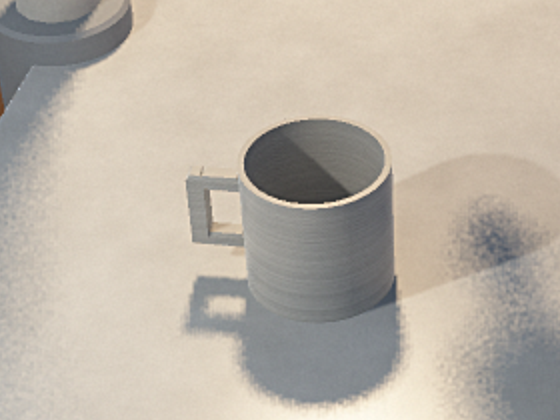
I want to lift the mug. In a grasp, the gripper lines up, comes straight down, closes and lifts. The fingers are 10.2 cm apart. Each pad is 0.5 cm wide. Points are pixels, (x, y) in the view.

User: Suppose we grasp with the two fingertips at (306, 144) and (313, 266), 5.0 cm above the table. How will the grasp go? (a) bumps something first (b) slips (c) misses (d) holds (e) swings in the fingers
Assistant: d
